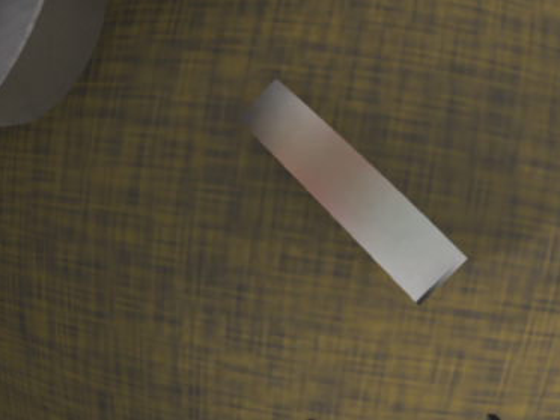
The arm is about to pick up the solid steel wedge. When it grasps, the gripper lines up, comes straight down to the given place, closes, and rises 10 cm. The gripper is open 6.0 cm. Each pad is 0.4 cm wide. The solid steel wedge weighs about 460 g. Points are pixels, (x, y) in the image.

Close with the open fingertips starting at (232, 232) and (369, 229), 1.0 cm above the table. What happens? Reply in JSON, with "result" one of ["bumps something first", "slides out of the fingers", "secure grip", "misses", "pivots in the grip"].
{"result": "bumps something first"}
